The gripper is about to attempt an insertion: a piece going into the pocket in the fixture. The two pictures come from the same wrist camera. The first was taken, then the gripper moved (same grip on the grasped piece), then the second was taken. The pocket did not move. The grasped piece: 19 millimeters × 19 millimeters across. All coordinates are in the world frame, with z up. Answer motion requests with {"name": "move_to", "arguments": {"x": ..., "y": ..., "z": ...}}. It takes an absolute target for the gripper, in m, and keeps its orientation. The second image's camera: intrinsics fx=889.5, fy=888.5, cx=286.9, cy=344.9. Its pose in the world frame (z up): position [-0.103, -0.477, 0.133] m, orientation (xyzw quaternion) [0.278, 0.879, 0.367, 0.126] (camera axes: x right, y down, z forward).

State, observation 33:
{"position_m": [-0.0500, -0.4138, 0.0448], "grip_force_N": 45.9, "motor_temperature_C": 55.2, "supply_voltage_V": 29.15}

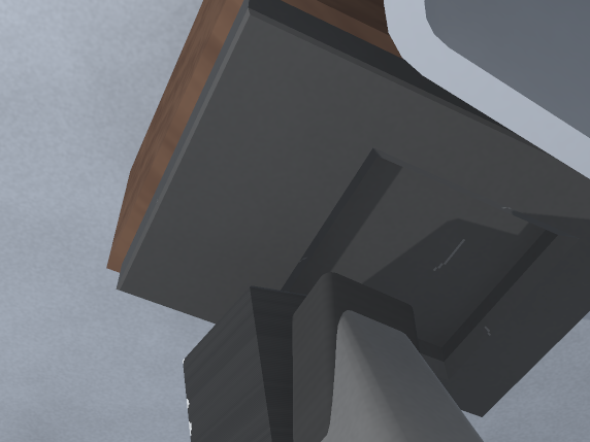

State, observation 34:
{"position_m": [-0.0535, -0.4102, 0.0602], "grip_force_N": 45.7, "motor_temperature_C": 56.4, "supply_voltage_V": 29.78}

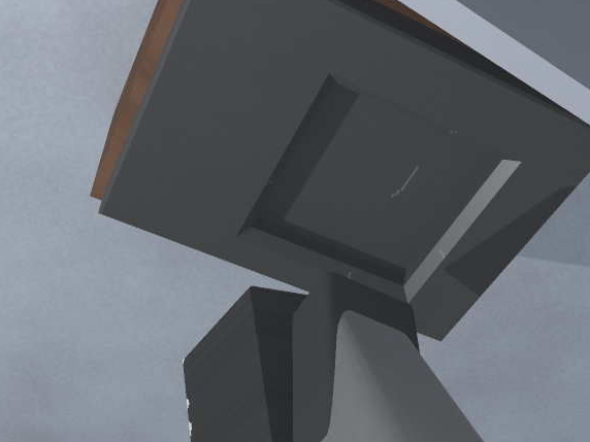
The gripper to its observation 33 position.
{"name": "move_to", "arguments": {"x": -0.0500, "y": -0.4138, "z": 0.0448}}
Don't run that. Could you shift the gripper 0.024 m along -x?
{"name": "move_to", "arguments": {"x": -0.0775, "y": -0.4102, "z": 0.0602}}
